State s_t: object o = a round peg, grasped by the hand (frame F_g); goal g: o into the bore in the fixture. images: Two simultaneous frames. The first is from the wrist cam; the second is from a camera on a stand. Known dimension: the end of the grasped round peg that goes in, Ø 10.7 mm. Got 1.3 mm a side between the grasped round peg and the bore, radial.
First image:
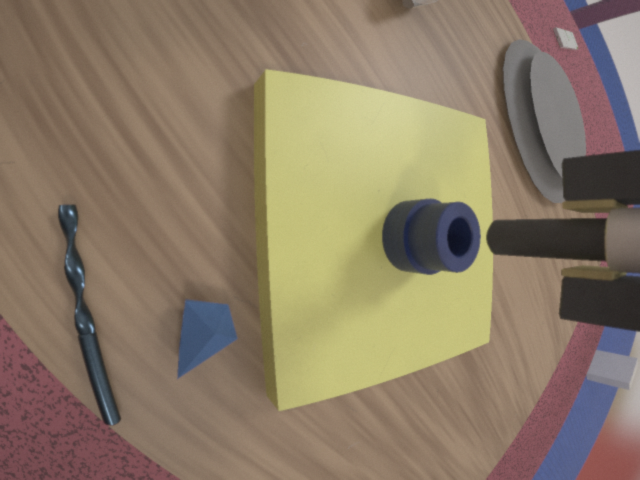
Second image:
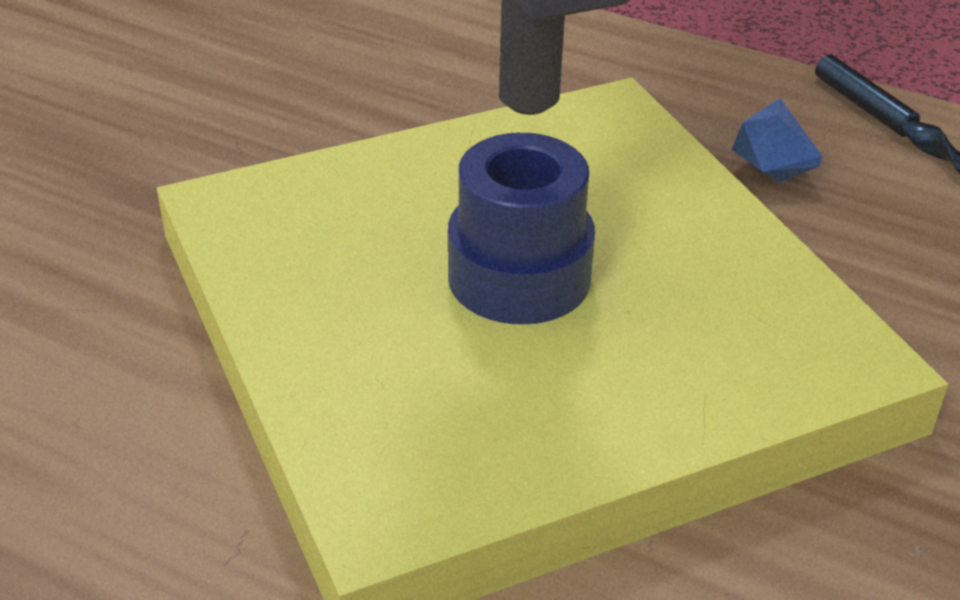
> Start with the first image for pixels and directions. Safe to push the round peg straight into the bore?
Yes. It's lined up and straight, so push it straight in.
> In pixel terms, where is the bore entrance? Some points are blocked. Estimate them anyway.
[460, 237]
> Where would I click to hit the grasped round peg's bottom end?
[492, 237]
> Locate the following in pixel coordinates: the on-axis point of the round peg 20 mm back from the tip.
[549, 238]
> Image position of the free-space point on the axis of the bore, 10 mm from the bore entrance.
[484, 237]
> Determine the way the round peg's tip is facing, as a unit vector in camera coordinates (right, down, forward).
[-0.46, -0.02, 0.89]
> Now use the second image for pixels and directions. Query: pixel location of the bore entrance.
[523, 167]
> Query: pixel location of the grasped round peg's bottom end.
[528, 103]
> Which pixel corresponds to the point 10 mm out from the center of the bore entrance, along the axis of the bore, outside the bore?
[525, 120]
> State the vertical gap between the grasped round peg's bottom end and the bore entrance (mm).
13.4
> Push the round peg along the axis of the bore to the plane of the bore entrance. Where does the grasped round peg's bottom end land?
[526, 167]
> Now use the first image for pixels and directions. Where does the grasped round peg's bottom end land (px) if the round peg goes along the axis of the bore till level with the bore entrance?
[460, 236]
